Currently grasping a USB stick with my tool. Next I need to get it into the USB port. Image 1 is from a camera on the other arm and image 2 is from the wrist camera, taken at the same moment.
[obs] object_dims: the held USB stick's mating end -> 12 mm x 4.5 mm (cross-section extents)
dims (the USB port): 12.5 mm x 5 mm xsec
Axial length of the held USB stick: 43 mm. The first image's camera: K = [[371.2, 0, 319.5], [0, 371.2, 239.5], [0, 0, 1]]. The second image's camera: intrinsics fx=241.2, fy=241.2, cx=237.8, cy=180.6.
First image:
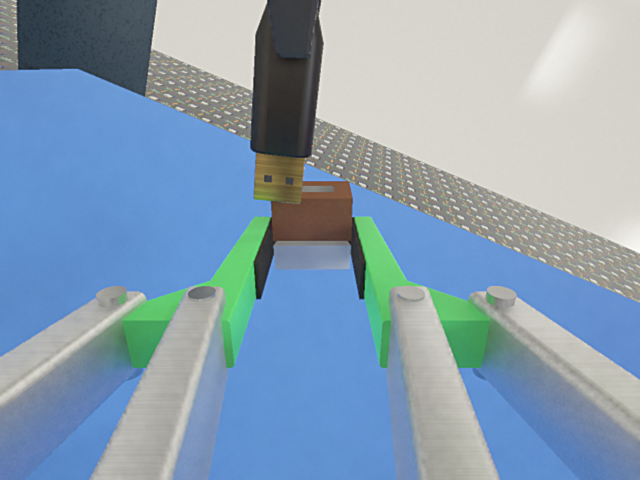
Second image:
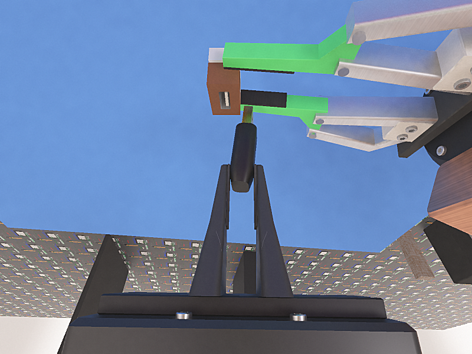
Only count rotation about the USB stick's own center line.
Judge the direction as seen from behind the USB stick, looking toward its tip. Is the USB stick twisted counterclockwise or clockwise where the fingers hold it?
counterclockwise
